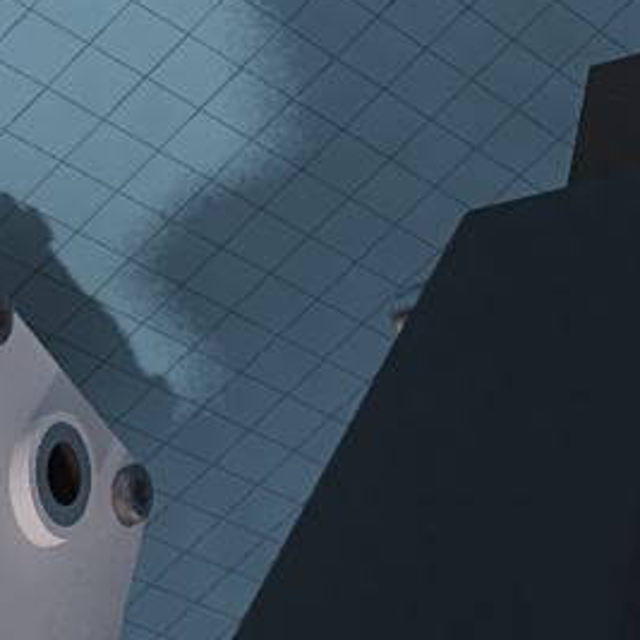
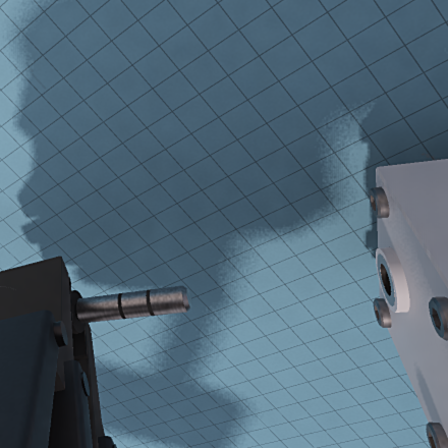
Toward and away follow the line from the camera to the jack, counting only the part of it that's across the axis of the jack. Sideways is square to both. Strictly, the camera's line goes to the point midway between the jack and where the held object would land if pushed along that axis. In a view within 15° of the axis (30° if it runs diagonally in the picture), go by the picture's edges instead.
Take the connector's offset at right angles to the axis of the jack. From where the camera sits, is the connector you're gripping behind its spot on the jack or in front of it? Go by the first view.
In front

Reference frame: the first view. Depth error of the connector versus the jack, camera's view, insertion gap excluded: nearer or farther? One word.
nearer

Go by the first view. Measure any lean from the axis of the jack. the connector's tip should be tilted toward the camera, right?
yes

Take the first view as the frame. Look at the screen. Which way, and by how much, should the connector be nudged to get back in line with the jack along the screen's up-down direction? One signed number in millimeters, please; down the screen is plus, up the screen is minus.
+1.0 mm

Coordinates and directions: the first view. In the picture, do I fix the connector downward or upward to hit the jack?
Fix it downward in the picture.

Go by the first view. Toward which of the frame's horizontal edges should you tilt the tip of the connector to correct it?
Toward the top edge

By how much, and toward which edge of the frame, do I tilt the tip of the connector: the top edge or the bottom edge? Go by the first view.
5° toward the top edge

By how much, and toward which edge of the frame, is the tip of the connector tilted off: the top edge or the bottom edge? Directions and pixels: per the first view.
5° toward the bottom edge
